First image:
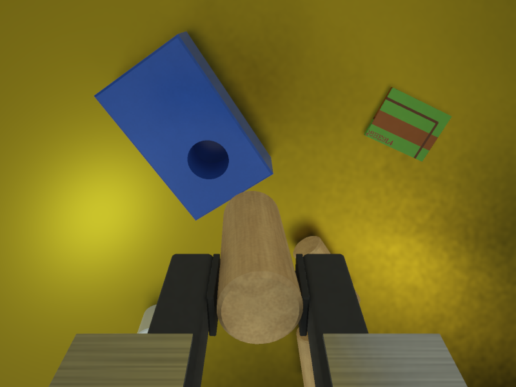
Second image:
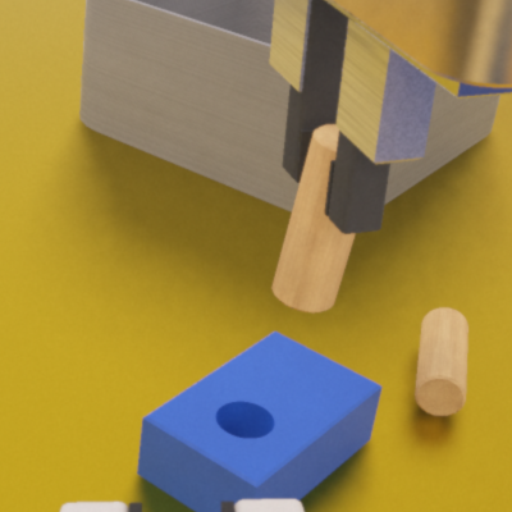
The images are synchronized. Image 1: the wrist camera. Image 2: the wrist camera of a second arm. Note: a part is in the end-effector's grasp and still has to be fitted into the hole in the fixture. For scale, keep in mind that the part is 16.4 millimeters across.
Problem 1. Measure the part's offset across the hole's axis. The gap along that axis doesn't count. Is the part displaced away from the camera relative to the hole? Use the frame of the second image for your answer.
No
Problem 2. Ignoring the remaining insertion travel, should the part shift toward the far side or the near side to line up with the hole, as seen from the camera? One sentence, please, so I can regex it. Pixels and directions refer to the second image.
It should shift toward the far side.
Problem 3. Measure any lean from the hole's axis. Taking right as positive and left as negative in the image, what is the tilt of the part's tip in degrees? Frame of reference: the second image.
-5°
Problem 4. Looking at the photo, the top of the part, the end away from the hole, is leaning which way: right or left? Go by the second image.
right
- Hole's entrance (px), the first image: [208, 160]
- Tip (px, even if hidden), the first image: [251, 216]
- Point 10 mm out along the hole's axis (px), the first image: [205, 168]
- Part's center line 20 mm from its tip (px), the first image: [254, 247]
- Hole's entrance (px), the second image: [245, 419]
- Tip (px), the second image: [302, 296]
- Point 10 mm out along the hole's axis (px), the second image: [249, 392]
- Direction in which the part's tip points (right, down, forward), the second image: [-0.17, 0.85, 0.50]
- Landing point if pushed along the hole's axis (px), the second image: [274, 458]
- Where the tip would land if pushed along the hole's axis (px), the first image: [250, 155]
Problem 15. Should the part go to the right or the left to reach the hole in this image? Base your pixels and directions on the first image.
The left
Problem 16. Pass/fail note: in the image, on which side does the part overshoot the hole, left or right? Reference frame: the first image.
Right
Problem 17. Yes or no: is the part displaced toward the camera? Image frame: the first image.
Yes
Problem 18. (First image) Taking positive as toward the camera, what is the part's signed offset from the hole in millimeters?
+5 mm
